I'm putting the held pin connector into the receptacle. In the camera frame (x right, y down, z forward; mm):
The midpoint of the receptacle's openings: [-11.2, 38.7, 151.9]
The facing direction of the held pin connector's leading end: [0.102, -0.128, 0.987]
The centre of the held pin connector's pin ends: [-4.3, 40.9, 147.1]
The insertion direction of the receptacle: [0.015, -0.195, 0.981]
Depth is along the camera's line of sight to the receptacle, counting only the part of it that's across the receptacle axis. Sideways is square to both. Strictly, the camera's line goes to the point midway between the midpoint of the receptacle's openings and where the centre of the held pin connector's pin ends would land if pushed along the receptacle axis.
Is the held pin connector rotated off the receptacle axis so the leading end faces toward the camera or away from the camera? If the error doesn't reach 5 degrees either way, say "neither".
neither

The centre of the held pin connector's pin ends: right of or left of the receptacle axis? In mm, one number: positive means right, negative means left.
7.1

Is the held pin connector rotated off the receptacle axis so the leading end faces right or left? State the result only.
right
